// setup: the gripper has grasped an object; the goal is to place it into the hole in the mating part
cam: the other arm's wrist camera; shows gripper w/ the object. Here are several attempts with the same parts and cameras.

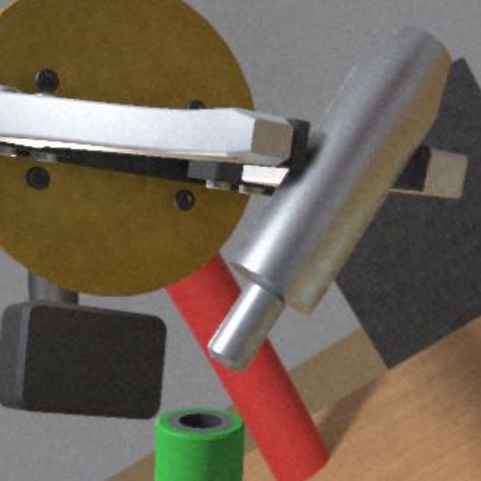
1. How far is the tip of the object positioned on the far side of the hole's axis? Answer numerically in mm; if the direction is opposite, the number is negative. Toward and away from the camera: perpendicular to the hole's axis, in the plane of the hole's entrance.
-5.3

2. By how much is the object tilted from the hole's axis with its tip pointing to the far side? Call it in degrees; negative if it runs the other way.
-17
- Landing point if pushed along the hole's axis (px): [220, 435]

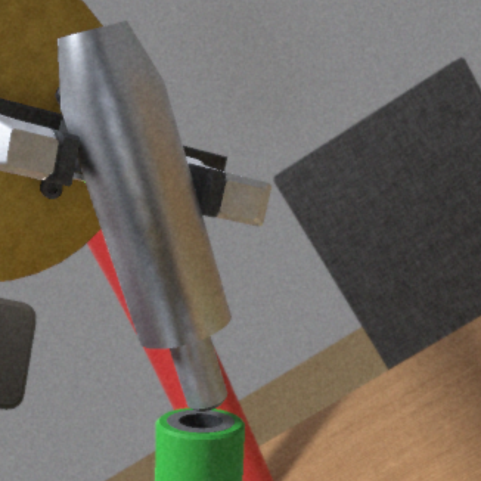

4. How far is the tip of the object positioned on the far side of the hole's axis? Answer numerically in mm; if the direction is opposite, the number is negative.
0.6

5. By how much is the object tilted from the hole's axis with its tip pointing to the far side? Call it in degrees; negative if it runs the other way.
6
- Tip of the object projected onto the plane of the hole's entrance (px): [208, 419]

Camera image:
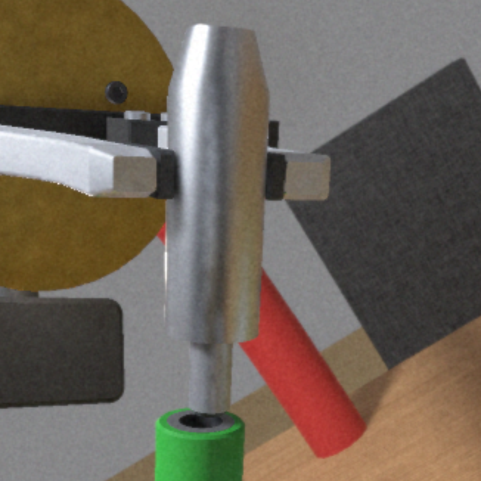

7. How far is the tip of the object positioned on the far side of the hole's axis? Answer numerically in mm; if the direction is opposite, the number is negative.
0.4

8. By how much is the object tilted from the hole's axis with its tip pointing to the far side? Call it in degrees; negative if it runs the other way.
0
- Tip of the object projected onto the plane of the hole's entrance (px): [209, 420]

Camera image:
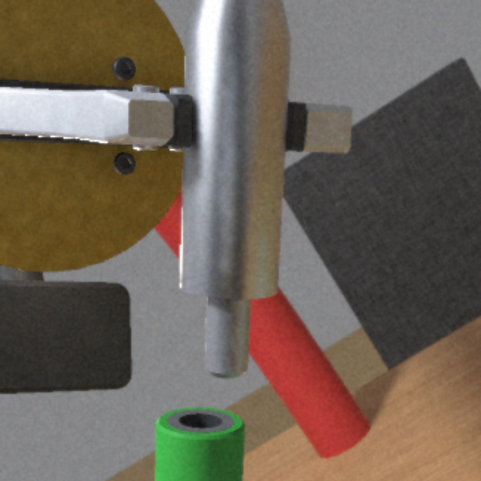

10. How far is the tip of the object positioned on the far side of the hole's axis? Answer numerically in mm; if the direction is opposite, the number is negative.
-2.0

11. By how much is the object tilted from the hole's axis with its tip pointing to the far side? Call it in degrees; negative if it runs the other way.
0
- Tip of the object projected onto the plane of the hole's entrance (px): [224, 426]

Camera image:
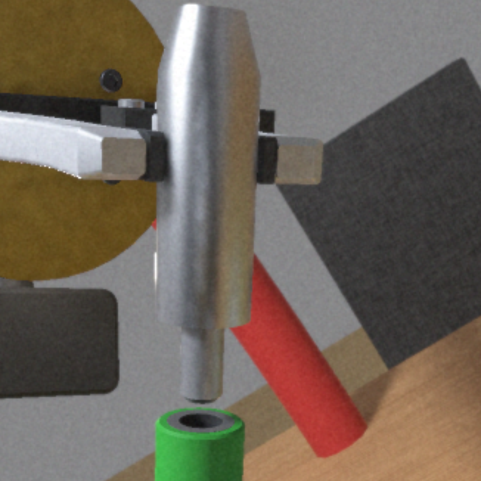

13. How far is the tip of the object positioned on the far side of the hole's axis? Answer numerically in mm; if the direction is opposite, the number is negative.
0.1

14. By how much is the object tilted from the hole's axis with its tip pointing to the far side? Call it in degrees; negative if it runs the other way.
0
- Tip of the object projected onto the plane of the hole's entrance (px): [200, 420]

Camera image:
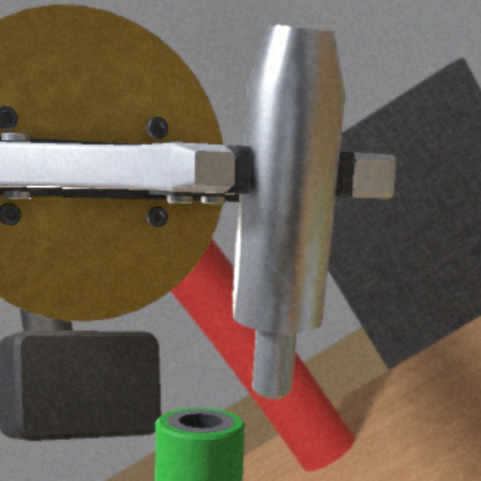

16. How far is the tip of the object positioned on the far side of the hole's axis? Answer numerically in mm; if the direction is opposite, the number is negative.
6.5

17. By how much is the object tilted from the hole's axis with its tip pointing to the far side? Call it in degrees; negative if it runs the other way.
5
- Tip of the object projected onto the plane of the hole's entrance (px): [270, 407]

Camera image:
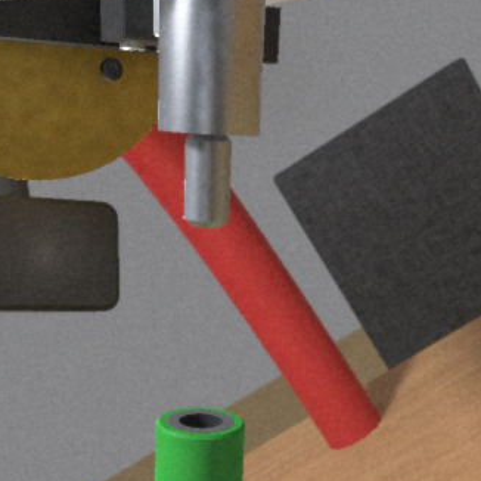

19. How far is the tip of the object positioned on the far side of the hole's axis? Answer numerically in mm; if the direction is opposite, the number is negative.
0.0

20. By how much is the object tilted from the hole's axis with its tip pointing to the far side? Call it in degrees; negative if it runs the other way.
0
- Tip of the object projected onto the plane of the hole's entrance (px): [200, 421]

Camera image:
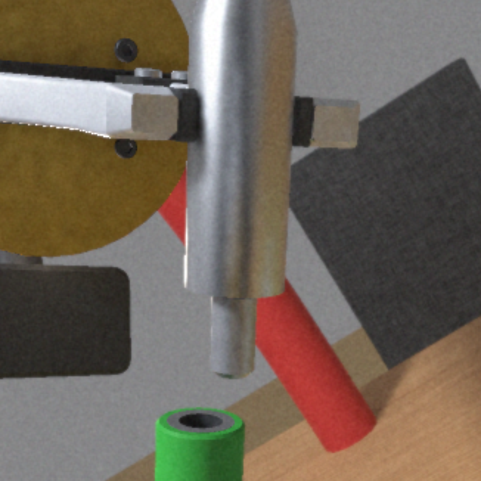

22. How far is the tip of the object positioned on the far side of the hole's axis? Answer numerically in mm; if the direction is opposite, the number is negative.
-4.2

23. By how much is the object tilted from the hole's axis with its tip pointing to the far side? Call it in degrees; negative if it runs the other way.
0
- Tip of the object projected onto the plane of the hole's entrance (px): [229, 432]
